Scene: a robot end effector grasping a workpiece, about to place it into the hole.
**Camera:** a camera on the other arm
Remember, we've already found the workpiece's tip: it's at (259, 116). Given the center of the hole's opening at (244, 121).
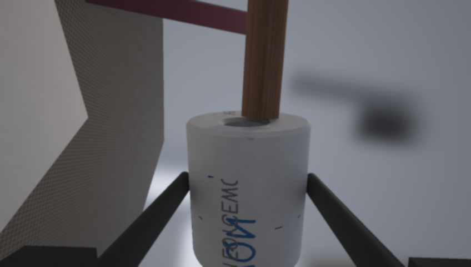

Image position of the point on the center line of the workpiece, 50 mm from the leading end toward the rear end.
(267, 9)

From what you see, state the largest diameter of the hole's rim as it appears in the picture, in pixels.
43 px

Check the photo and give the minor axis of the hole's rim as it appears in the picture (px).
8 px

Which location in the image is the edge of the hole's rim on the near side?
(243, 126)

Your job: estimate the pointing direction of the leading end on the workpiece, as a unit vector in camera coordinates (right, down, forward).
[-0.05, 0.99, 0.16]

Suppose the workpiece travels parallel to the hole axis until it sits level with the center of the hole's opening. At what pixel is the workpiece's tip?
(259, 119)

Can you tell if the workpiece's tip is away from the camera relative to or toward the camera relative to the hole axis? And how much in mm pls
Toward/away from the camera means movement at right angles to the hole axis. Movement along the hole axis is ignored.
Unclear from this view: somewhere between 3 mm away and 14 mm away. A closer look or another angle would help.

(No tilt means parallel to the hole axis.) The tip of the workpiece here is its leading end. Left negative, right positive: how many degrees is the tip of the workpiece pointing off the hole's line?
-3°

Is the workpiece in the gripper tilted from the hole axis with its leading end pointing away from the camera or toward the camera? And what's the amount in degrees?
Toward, 5 degrees

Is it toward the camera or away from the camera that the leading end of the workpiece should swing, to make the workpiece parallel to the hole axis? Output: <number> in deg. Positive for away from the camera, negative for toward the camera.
5
